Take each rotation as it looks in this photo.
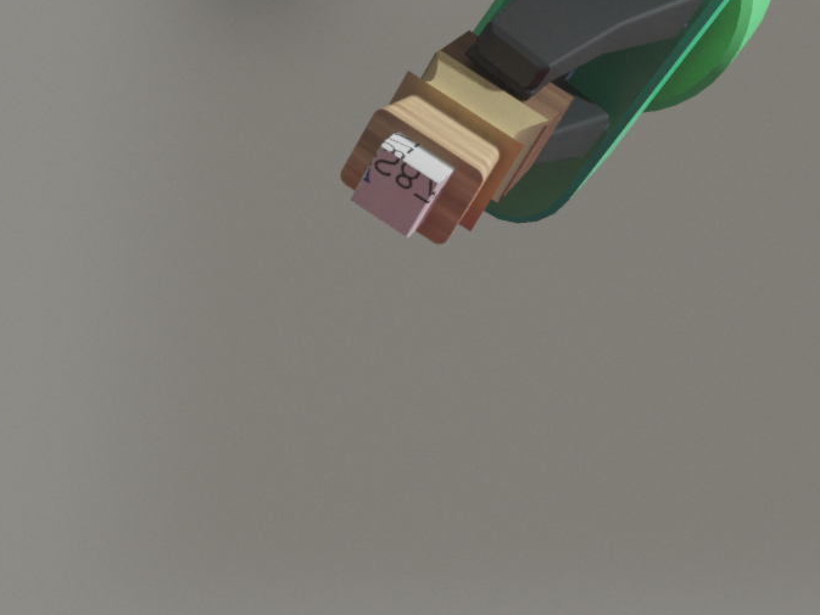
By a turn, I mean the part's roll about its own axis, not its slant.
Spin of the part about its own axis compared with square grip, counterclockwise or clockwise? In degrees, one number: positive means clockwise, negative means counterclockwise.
-5
